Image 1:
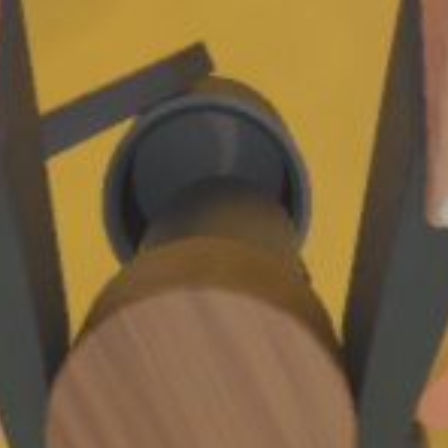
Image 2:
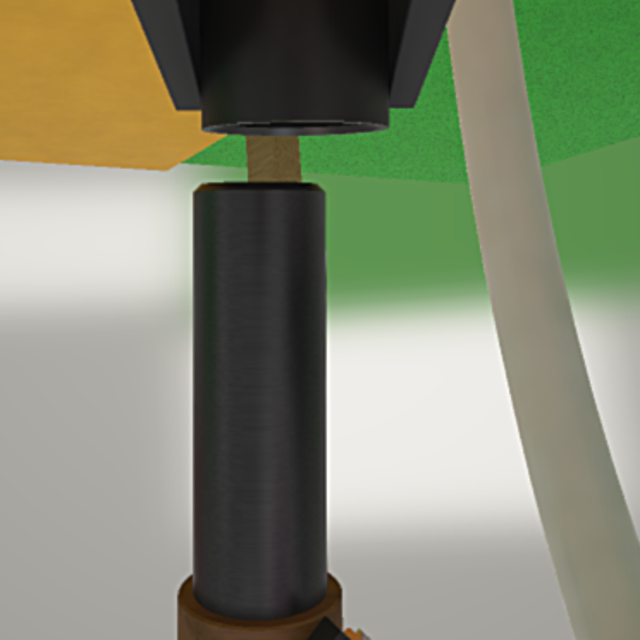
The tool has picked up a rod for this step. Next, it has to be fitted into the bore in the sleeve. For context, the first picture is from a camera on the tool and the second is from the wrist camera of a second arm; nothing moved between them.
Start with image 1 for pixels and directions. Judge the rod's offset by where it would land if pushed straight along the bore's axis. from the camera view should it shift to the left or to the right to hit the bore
to the left
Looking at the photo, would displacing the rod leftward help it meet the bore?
Yes
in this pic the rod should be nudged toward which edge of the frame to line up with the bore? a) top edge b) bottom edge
a
